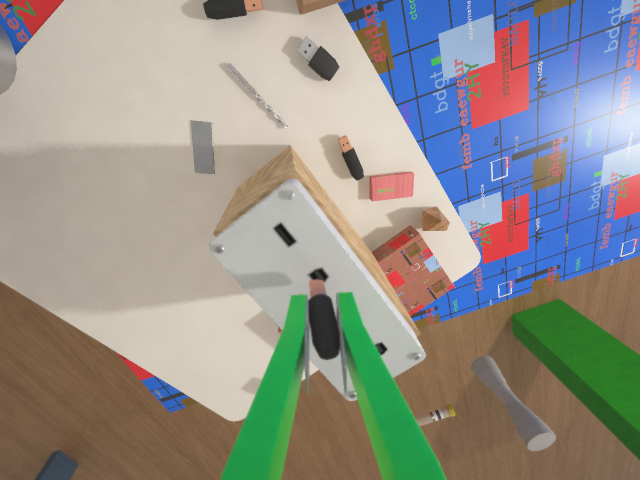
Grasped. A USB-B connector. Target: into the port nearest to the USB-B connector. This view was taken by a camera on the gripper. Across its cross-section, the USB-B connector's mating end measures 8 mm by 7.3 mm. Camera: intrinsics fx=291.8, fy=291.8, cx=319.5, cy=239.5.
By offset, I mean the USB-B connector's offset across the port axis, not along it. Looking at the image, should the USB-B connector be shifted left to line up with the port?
No
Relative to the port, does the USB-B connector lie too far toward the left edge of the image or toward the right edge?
It lies too far toward the left edge.
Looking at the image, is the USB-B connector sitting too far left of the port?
Yes
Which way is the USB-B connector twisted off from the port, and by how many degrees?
Clockwise, 34°
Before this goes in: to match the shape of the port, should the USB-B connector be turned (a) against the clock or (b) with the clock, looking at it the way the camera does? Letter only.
a
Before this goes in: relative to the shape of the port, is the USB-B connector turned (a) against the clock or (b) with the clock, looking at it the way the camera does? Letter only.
b
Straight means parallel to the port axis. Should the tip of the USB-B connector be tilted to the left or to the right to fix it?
The tip should be tilted to the right.
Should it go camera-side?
Yes.
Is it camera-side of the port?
No.
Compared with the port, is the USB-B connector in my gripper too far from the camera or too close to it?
It's too far from the camera.
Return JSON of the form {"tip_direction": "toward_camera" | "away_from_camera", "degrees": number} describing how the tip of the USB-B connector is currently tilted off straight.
{"tip_direction": "toward_camera", "degrees": 16}
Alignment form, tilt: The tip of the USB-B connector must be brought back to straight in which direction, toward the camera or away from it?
The tip must be brought back 16° away from the camera.
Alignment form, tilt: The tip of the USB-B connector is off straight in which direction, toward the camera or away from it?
The tip is off straight by 16° toward the camera.
